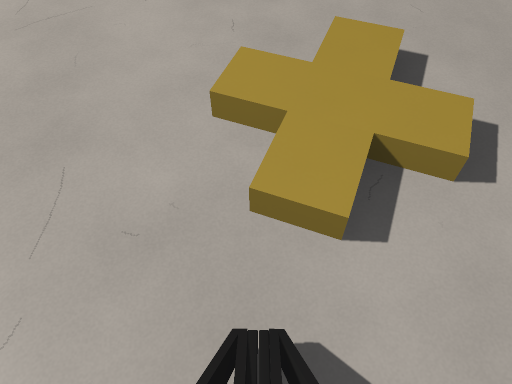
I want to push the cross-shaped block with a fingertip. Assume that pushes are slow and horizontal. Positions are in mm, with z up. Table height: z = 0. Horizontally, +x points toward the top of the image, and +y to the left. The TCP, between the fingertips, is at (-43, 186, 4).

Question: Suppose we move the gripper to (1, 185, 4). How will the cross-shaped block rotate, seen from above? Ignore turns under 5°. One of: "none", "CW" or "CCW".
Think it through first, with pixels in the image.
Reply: The push goes from (258, 341) to (260, 175).
In the image, it goes mostly up.
The center of mass is at (337, 107).
The push's line passes left of the center of mass.
Pushing up, left of the center of mass, turns it clockwise.
Answer: CW

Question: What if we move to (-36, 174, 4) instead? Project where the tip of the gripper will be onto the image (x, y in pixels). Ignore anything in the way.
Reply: (310, 307)

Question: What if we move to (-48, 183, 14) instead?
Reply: (275, 351)

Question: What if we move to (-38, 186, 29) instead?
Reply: (258, 262)

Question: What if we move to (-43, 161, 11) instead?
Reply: (385, 330)
